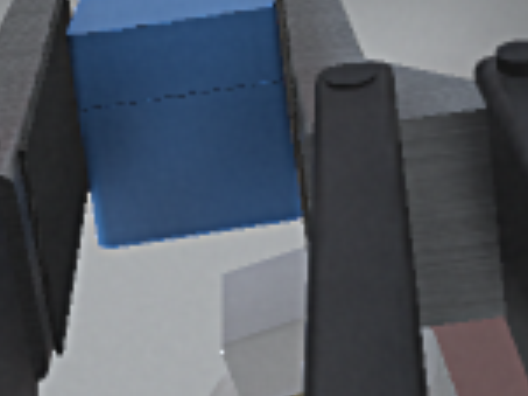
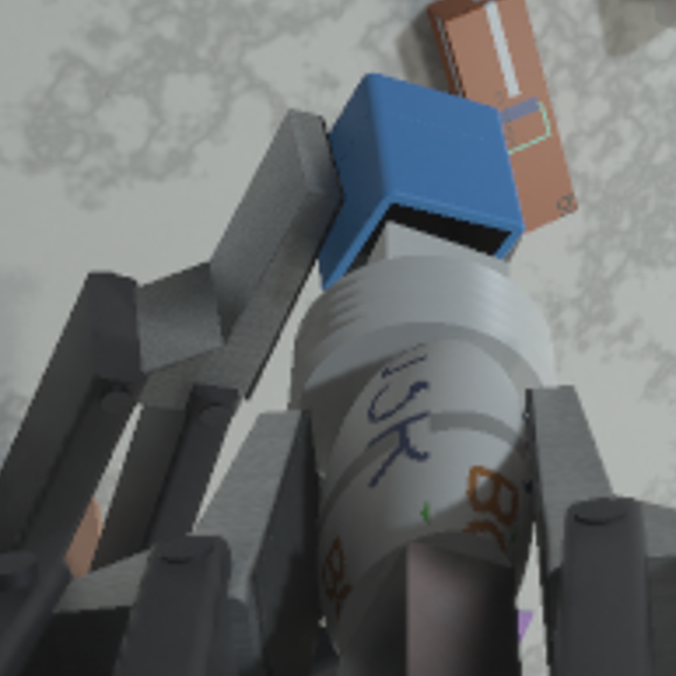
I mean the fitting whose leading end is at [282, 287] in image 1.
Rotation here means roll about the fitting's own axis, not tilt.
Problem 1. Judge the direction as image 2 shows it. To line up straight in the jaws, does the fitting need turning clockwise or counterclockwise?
Counterclockwise
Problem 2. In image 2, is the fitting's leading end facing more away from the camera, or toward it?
Away
